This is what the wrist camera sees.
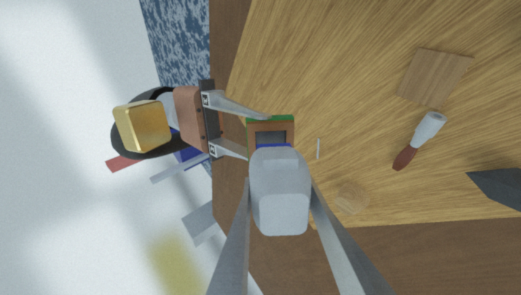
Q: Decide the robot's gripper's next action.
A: It's lined up and straight, so slide it straight in.
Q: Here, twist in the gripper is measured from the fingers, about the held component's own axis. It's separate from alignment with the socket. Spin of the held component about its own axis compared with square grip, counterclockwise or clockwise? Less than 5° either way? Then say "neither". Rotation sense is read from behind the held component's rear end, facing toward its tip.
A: neither
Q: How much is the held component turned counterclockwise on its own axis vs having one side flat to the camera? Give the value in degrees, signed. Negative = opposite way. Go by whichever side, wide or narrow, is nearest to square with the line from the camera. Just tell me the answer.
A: -9
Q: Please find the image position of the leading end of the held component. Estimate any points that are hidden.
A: (273, 157)
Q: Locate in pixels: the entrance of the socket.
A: (271, 145)
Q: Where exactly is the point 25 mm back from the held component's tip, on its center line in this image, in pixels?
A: (276, 175)
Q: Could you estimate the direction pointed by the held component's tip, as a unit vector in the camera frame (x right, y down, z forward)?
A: [-0.02, -0.39, 0.92]
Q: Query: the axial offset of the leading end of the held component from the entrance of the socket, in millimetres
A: 24.2
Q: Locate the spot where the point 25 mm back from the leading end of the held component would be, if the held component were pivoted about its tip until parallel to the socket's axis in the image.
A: (276, 175)
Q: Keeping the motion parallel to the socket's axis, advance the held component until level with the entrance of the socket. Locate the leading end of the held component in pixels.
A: (271, 145)
